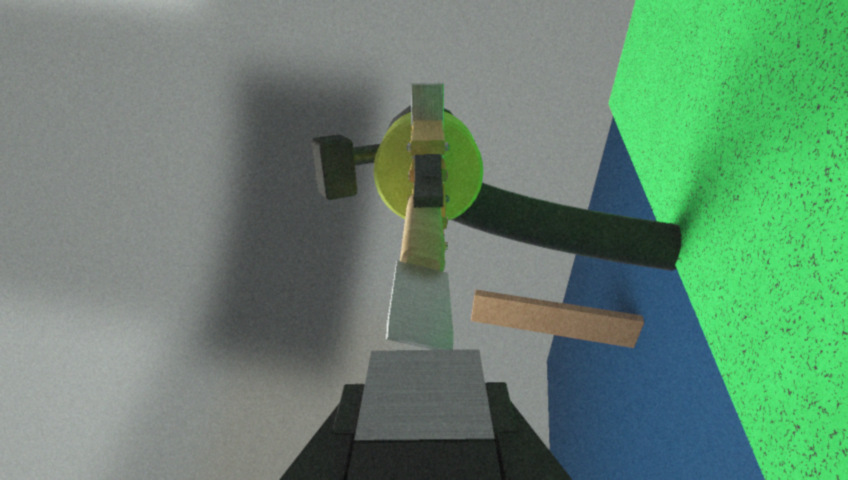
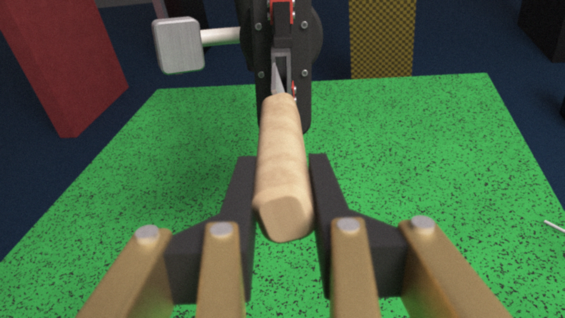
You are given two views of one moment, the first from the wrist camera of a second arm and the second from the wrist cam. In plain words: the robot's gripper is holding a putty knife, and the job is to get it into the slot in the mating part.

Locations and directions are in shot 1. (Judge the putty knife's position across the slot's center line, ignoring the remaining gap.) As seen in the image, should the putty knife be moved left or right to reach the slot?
Right
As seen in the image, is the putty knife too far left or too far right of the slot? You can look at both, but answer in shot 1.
Too far left
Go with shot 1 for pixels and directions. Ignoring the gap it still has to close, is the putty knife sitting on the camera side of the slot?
Yes
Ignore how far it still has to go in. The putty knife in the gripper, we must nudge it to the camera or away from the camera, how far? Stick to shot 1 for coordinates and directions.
Away from the camera, 1.1 mm.
